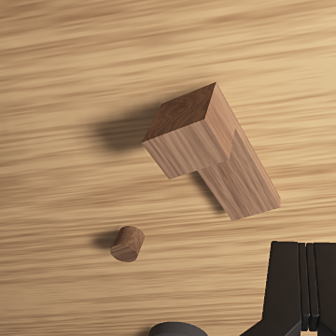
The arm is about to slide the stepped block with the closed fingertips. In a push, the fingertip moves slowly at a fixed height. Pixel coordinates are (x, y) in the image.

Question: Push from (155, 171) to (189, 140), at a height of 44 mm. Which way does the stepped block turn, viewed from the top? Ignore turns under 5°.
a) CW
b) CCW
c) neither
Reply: a
